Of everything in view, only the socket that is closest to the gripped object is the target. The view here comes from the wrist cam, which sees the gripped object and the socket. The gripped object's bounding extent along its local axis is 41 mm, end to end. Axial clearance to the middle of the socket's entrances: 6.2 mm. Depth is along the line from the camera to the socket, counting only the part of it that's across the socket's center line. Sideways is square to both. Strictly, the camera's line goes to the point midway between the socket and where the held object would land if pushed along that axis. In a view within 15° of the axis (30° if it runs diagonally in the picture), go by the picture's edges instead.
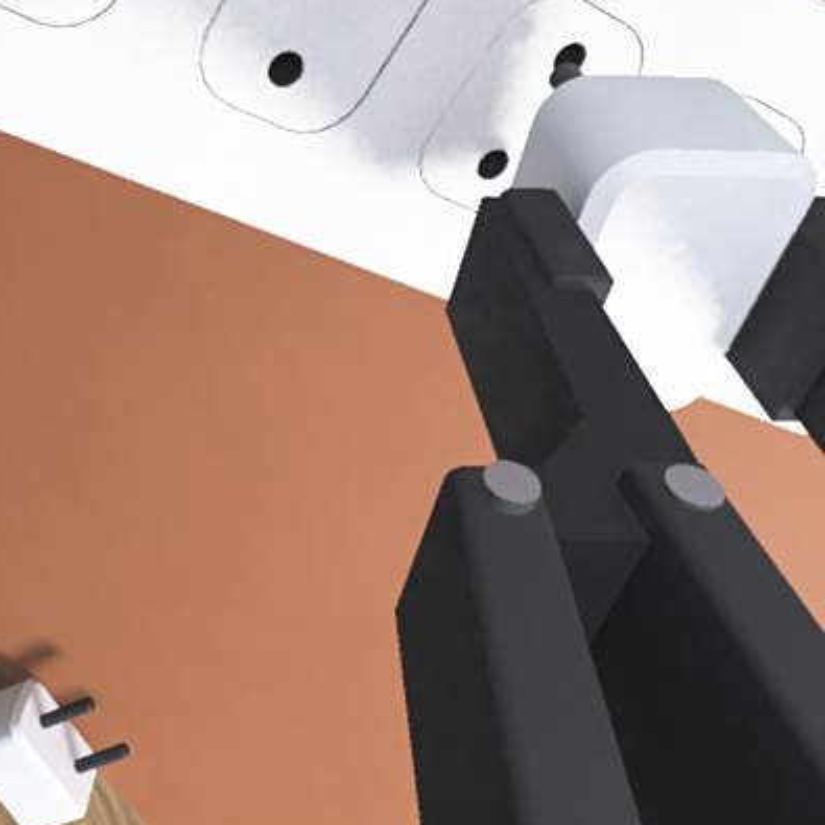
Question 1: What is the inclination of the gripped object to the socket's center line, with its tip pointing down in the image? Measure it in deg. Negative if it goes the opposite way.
-10
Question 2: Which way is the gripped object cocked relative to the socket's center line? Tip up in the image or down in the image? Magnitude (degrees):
Up, 10°
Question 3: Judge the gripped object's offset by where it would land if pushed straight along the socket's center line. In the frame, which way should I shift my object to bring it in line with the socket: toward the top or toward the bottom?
top
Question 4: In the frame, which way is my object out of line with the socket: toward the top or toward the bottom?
bottom
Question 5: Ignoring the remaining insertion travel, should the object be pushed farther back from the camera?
Yes.
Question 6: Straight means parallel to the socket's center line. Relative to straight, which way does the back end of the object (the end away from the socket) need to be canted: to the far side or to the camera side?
Far side
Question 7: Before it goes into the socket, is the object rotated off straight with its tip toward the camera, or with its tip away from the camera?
It's rotated with its tip away from the camera.
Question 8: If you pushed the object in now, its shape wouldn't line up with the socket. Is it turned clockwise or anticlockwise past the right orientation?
It's turned anticlockwise past it.
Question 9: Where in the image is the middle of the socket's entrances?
(530, 113)
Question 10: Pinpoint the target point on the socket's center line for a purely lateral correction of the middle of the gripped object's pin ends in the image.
(553, 129)
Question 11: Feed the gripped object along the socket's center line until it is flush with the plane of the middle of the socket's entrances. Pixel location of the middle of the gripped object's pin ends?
(520, 116)
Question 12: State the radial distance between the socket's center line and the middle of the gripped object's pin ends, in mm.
1.7 mm
